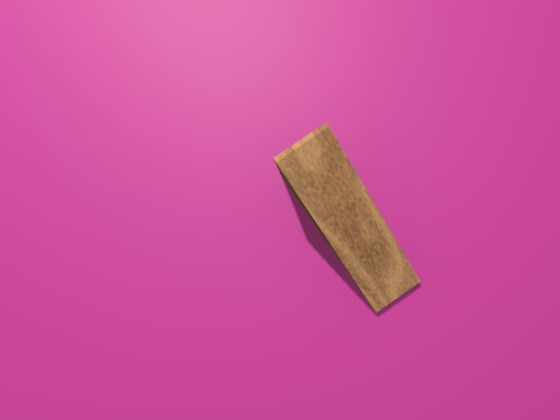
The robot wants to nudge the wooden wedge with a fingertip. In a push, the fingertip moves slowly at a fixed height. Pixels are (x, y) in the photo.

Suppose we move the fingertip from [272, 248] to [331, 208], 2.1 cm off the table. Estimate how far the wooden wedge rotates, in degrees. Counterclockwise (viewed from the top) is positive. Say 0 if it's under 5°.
0
